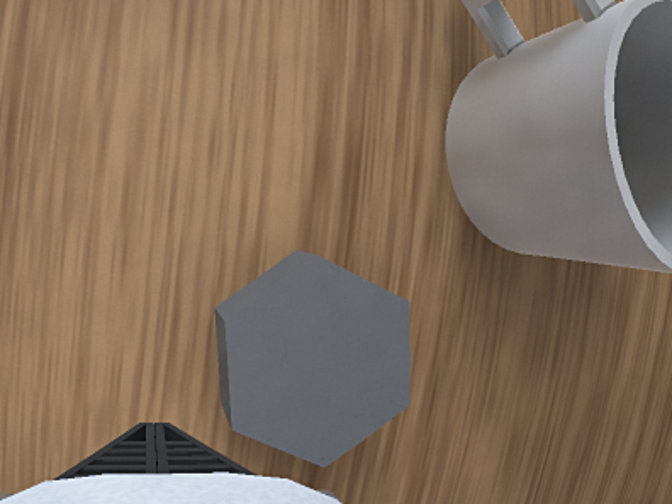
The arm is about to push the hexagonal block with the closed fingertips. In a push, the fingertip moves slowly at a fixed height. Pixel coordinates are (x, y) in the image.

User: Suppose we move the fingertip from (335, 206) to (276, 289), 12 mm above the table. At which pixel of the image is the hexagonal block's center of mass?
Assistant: (311, 356)

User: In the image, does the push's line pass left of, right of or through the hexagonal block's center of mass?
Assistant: Left of it

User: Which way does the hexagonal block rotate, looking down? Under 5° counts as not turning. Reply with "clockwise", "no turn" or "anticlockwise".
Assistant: anticlockwise
